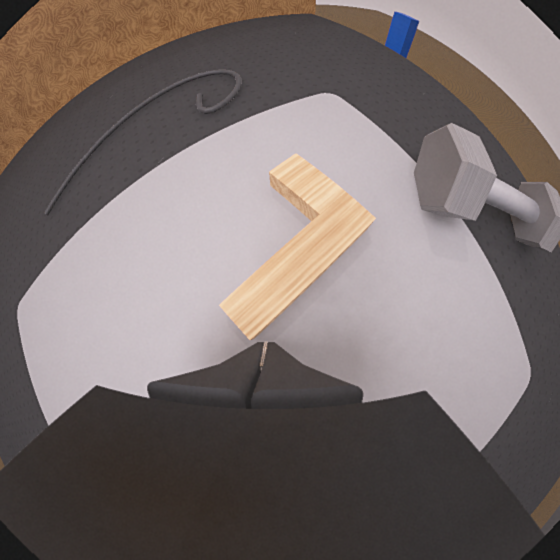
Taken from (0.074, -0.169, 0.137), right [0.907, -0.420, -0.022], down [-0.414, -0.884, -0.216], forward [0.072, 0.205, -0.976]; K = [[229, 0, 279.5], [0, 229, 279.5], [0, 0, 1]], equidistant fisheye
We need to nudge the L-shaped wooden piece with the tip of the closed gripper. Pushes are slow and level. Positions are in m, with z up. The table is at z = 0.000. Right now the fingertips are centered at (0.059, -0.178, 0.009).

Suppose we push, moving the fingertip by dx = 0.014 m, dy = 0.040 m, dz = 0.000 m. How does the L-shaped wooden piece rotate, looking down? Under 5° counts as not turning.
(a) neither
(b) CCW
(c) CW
c

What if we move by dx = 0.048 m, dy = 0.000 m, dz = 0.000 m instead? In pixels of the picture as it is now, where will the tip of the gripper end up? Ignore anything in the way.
(344, 318)

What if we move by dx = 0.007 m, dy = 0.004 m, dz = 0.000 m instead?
(275, 344)
